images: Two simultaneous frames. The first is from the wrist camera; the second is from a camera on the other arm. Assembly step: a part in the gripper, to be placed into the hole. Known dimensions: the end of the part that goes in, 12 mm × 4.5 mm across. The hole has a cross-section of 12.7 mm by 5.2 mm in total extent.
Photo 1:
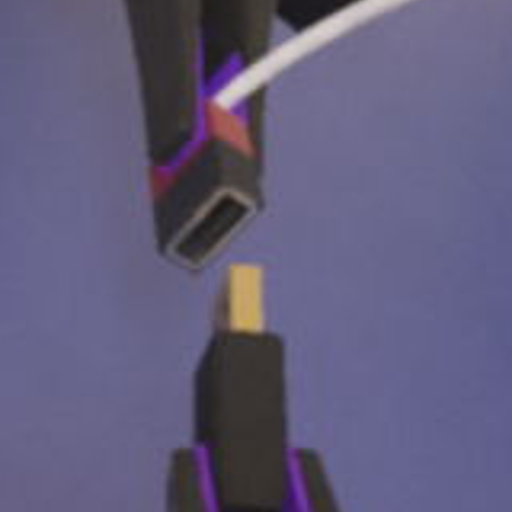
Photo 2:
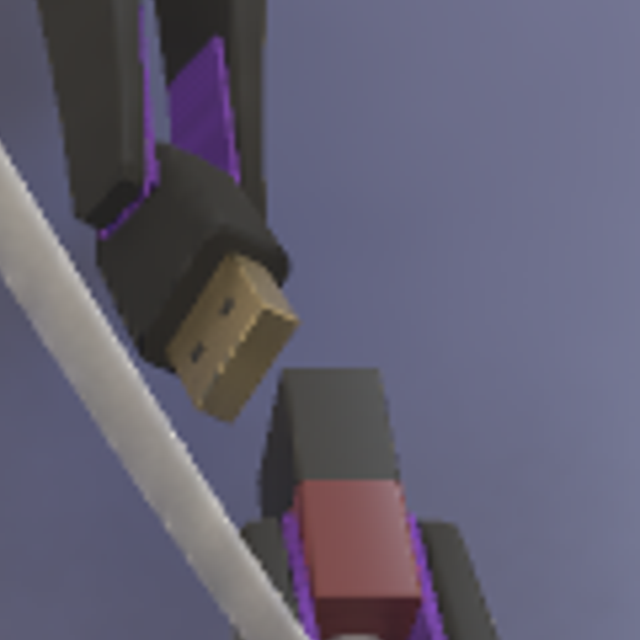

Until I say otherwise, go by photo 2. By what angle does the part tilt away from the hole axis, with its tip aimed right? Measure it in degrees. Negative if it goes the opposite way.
+12.3

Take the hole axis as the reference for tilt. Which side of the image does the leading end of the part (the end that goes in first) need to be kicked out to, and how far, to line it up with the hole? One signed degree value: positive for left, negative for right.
12.3°

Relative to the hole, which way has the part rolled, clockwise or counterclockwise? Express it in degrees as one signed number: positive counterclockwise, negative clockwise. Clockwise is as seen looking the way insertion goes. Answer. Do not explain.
+29.3

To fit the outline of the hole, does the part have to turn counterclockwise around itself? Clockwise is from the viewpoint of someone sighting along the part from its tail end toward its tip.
no

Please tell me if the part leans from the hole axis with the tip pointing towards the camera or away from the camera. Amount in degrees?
15.4° towards

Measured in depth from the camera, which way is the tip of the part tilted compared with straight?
Toward the camera

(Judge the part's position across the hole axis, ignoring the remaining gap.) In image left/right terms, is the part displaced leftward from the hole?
Yes

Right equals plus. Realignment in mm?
5.2 mm
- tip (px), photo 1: x=235, y=287
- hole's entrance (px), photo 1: x=210, y=229
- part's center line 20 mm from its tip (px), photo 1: x=237, y=405
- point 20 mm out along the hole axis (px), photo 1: x=225, y=311
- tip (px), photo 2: x=247, y=366
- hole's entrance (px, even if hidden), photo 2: x=315, y=426
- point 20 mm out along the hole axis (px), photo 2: x=291, y=271
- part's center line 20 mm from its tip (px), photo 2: x=194, y=274
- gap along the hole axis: 8.9 mm
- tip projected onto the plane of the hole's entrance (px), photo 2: x=256, y=438
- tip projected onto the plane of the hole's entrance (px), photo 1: x=228, y=252

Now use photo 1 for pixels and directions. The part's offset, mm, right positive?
1.9 mm
